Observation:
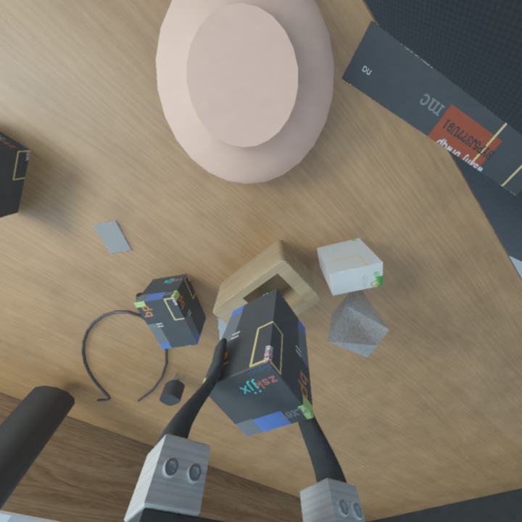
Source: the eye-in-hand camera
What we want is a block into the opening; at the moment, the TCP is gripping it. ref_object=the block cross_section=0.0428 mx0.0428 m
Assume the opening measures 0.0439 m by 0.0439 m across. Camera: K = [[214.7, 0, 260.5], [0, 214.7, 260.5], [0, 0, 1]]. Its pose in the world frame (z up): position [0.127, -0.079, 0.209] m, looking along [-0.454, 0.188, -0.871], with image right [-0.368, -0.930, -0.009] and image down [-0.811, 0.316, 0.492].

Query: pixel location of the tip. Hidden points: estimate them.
(269, 319)

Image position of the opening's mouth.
(274, 299)

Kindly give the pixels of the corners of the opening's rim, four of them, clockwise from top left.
(242, 298), (277, 273), (306, 301), (271, 323)

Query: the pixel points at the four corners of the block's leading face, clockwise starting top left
(234, 310), (276, 288), (304, 327), (262, 345)

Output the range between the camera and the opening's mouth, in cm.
21.3 cm

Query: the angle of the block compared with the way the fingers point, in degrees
10

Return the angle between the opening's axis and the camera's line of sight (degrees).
40

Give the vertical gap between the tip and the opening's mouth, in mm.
32.8

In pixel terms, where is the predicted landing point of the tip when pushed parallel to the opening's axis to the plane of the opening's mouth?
(268, 294)

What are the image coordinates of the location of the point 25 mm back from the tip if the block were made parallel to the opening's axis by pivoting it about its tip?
(269, 344)

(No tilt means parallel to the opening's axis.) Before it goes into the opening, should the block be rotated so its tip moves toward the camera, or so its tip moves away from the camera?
It should be rotated so its tip moves toward the camera.

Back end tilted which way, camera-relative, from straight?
Toward the camera.

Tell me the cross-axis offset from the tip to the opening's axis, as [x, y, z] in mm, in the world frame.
[-8.9, -3.0, 0.0]

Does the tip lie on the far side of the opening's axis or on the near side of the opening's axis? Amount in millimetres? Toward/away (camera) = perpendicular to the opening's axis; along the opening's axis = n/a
7.5 mm to the near side

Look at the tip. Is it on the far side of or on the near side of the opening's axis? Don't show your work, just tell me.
Near side

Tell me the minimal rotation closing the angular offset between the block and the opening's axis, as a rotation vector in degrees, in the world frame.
[3, -10, 0]

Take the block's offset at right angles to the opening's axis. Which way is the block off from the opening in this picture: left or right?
left

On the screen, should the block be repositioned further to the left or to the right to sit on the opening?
It should be repositioned further to the right.

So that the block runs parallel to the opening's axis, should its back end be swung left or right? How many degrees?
6° right

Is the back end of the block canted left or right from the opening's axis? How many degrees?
6° left

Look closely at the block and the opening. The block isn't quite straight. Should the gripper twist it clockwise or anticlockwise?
anticlockwise

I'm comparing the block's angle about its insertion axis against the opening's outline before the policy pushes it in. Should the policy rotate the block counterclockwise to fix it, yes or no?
Yes.

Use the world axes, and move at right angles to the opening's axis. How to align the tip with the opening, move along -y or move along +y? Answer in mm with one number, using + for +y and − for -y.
-3.0

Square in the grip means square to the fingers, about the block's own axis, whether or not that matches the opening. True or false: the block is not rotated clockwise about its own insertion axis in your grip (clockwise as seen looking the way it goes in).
False

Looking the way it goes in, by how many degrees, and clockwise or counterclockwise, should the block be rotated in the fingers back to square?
It should be rotated 23° counterclockwise back to square.

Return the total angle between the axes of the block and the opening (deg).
10
